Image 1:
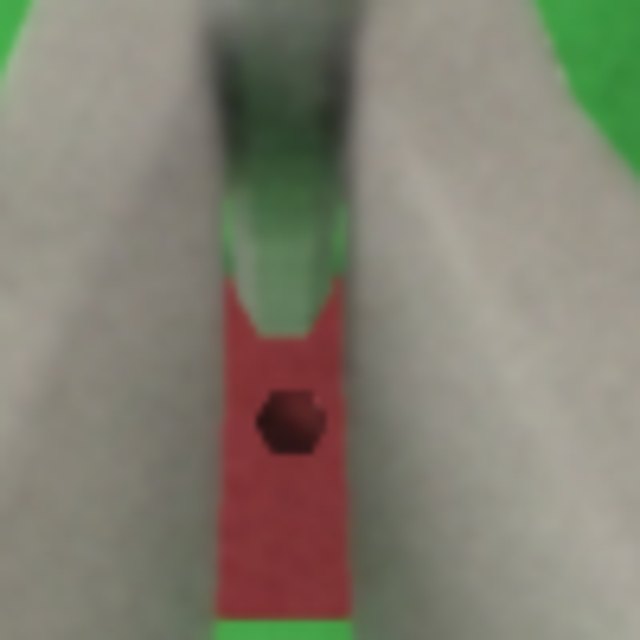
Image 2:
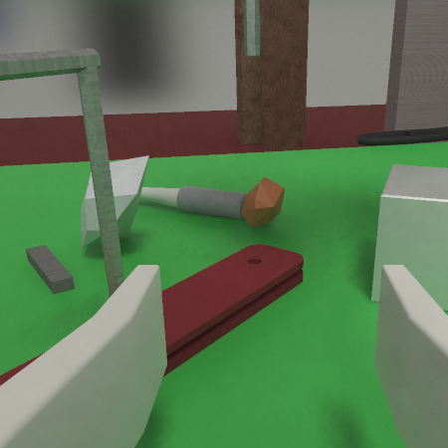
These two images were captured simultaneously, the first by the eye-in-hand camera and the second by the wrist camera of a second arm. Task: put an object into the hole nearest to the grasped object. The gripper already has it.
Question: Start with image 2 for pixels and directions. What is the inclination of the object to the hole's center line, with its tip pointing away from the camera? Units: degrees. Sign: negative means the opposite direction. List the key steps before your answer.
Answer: If it were straight, the object would be seen about 86° from end-on
It's seen about 86° from end-on
Its back end leans 86 - 86 = 0°
=> 0
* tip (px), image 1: (283, 294)
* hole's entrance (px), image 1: (291, 422)
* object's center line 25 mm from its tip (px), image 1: (283, 214)
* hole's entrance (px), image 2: (254, 261)
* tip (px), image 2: (252, 56)
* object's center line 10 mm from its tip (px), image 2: (251, 21)
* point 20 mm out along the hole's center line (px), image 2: (253, 211)
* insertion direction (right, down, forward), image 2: [0.00, 0.89, 0.45]
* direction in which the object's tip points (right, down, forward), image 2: [0.00, 0.89, 0.45]
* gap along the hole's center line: 72.9 mm
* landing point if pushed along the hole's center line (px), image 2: (254, 262)
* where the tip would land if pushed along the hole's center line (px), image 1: (283, 430)
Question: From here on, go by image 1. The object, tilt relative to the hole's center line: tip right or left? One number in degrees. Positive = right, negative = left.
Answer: 0
